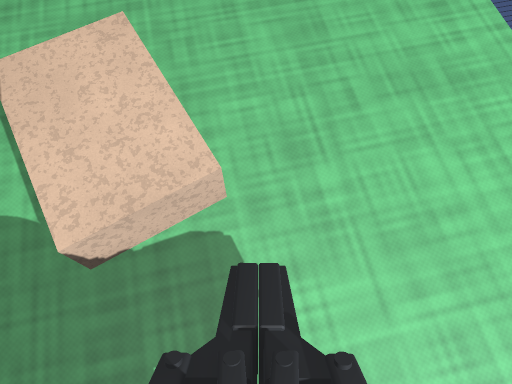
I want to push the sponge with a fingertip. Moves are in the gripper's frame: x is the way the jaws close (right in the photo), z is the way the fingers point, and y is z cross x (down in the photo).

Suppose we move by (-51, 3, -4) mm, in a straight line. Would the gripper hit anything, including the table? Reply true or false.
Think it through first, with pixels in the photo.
Path of the gripper's tip: (258, 289) to (122, 301)
Height above the table: 19 mm to 19 mm
Nothing is in the way.
Answer: false

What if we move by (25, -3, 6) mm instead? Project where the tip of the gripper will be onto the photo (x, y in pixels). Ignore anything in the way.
(321, 275)
